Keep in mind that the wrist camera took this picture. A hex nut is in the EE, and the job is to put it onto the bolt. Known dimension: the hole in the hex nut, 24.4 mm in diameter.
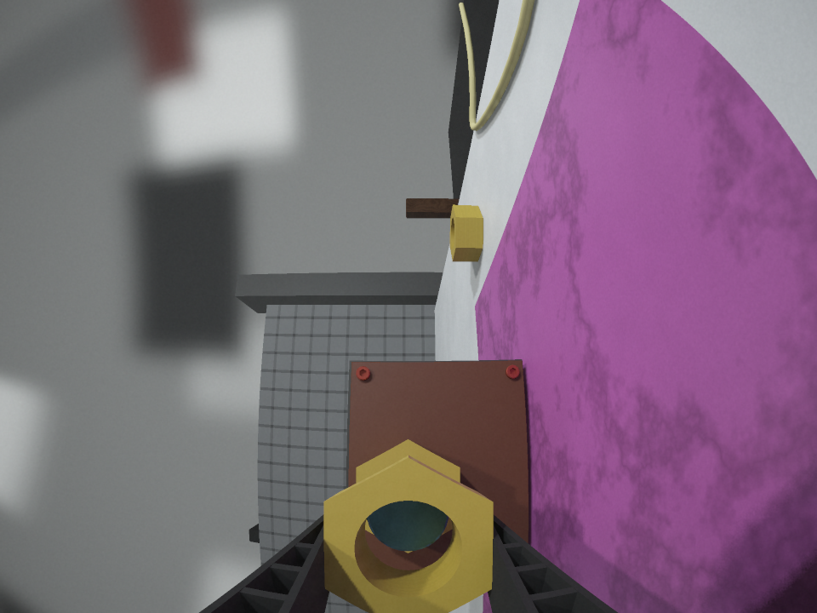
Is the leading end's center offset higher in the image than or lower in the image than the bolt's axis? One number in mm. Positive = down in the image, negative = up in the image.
5

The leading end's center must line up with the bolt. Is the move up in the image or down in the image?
Up

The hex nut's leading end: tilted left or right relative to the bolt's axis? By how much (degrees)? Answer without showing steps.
0°

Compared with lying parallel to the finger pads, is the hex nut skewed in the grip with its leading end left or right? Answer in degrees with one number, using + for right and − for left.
0

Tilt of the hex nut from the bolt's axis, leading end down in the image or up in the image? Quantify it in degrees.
0°

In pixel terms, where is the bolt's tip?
(407, 514)

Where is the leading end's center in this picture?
(408, 531)

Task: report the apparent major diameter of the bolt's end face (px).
78 px

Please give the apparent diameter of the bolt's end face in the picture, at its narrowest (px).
72 px

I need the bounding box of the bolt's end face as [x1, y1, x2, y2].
[369, 477, 446, 549]

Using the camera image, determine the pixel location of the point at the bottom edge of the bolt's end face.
(407, 549)

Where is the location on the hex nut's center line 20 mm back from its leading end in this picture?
(408, 550)

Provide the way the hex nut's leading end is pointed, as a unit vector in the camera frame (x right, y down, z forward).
[0.00, 0.36, 0.93]

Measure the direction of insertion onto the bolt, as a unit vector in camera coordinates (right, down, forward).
[0.00, 0.36, 0.93]

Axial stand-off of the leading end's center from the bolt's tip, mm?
Unclear when looking along the axis: probably 0 to 5 mm. A look from the side would settle it.

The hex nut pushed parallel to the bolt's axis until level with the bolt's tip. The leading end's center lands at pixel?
(408, 530)
